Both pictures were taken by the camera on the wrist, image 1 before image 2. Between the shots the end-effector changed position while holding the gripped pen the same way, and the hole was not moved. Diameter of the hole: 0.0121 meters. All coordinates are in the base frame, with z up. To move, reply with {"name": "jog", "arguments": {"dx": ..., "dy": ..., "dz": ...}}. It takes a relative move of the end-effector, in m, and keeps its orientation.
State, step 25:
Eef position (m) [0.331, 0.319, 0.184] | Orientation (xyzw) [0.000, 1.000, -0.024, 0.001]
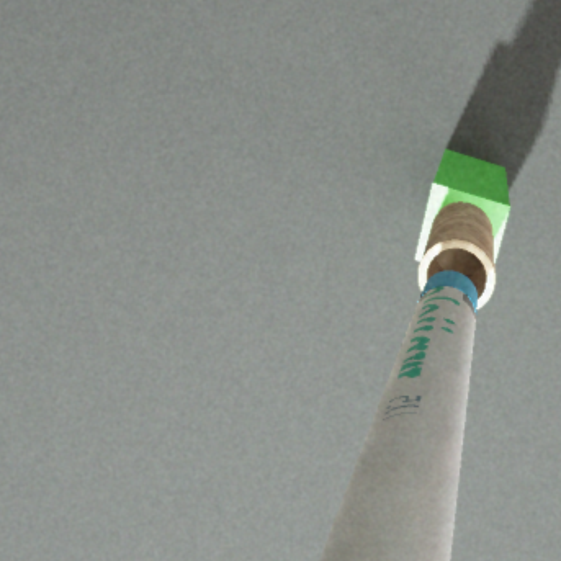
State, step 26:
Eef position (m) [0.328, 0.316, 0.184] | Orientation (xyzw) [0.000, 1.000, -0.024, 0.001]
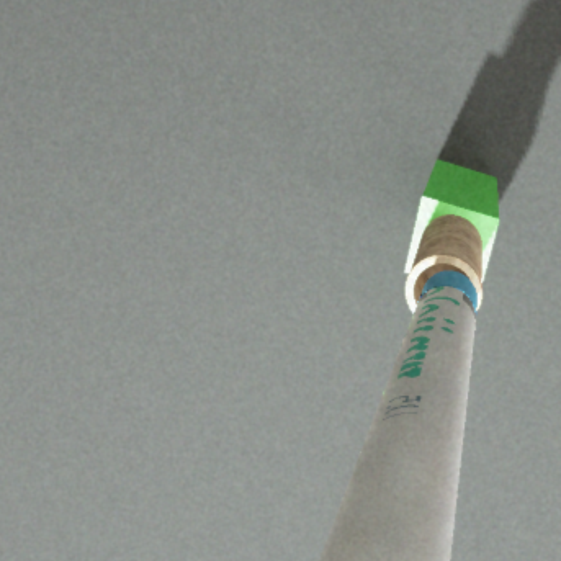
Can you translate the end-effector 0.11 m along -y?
{"name": "jog", "arguments": {"dx": 0.000, "dy": -0.110, "dz": 0.000}}
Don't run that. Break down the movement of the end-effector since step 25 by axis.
[-0.003, -0.003, 0.000]
